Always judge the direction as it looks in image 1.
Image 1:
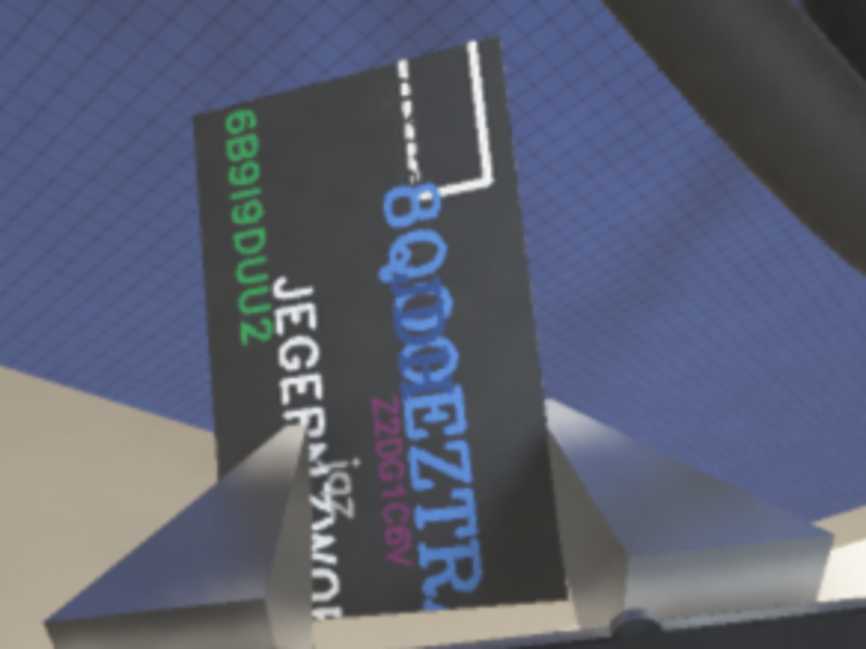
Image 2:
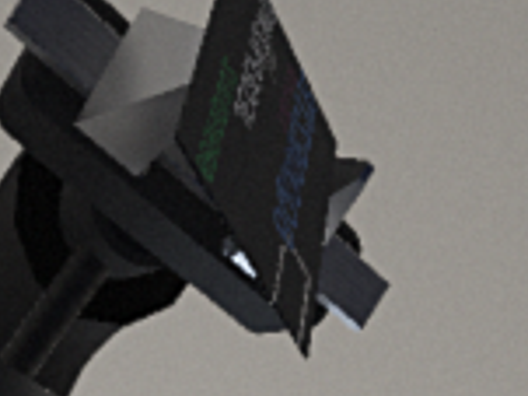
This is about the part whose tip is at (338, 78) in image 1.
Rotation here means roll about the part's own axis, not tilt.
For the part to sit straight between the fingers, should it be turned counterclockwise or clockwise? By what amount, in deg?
Clockwise, 18°
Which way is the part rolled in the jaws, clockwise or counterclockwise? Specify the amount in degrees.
Counterclockwise, 18°
